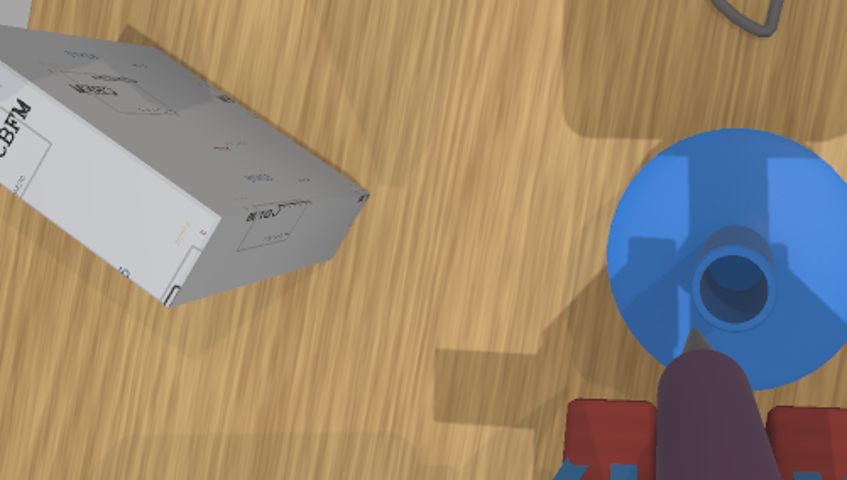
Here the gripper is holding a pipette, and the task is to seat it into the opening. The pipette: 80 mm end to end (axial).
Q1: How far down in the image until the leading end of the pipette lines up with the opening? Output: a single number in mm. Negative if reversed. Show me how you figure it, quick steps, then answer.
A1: Tip at (694, 333), opening at (733, 289)
Gap along the axis ≈ 5.3 mm
Pushed straight in, it lands at (696, 326)
Its miss has a component of 38.5 px down in the image
Scale that way ≈ 6.35 px/mm
Offset = 38.5 / 6.35 = 6.1 mm
Final answer: -6.1

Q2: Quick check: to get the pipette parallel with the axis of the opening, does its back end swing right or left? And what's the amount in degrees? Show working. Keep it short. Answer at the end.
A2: Tip at (694, 333)
50 mm back along its center line: (712, 451)
If it were straight, that would be at (665, 441)
The difference has a component of 47.3 px right
At about 10.14 px/mm, that's 47.3 / 10.14 = 4.7 mm
Its back end leans asin(4.7 / 50) = 5° that way, so its tip points left
Final answer: left, 5°

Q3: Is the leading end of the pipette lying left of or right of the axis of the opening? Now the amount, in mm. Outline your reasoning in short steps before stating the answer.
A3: Tip at (694, 333), opening at (733, 289)
Gap along the axis ≈ 5.3 mm
Pushed straight in, it lands at (696, 326)
Its miss has a component of 37.3 px left
Scale that way ≈ 6.38 px/mm
Offset = 37.3 / 6.38 = 5.8 mm
Final answer: left, 5.8 mm

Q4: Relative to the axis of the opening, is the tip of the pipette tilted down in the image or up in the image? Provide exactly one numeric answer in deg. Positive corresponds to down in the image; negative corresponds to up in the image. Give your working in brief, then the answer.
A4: Tip at (694, 333)
50 mm back along its center line: (712, 451)
If it were straight, that would be at (665, 441)
The difference has a component of 8.0 px down in the image
At about 10.17 px/mm, that's 8.0 / 10.17 = 0.8 mm
Its back end leans asin(0.8 / 50) = 1° that way, so its tip points up in the image
Final answer: -1

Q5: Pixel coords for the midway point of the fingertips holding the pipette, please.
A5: (710, 422)

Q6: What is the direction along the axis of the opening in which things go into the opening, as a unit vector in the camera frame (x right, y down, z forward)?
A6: [0.18, 0.03, 0.98]

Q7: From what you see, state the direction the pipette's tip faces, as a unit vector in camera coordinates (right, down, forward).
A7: [0.09, 0.01, 1.00]

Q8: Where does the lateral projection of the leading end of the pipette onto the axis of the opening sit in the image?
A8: (733, 295)
